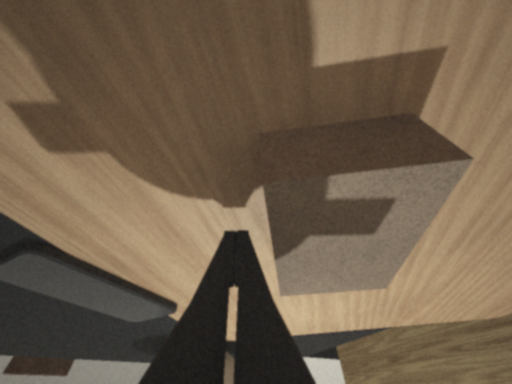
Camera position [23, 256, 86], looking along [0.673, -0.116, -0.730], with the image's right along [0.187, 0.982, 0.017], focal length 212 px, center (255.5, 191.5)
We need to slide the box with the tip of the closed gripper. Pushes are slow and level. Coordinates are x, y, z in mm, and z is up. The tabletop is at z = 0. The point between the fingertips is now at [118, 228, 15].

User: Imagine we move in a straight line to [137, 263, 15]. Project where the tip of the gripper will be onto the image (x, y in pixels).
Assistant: [300, 244]

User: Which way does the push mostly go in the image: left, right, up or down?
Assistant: right

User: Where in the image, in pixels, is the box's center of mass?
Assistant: [332, 223]

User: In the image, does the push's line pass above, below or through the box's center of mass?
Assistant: Below it

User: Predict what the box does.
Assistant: It slides, and turns counterclockwise by about 25° (seen from above).
